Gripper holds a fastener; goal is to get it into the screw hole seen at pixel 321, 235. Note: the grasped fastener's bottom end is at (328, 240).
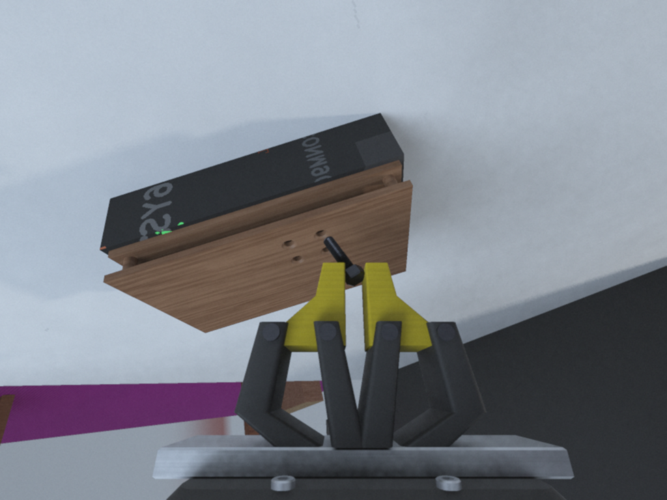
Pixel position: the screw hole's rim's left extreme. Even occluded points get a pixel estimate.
(316, 236)

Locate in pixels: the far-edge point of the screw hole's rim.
(322, 237)

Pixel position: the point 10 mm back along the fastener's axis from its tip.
(342, 259)

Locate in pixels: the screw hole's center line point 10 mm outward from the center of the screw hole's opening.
(327, 255)

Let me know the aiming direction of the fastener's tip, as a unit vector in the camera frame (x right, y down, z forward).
[-0.48, -0.65, 0.59]

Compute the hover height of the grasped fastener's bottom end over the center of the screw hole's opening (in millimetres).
11.7

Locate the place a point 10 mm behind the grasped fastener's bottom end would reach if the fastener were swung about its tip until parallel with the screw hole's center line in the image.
(335, 263)

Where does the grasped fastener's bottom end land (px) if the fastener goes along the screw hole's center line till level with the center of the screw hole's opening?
(320, 215)

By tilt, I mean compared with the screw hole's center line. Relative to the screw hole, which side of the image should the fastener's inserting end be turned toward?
Right

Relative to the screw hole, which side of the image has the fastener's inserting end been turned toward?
Left

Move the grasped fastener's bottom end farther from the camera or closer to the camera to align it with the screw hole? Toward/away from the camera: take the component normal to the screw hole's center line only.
Farther

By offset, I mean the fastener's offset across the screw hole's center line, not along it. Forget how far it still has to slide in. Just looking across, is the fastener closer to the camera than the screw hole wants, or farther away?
closer
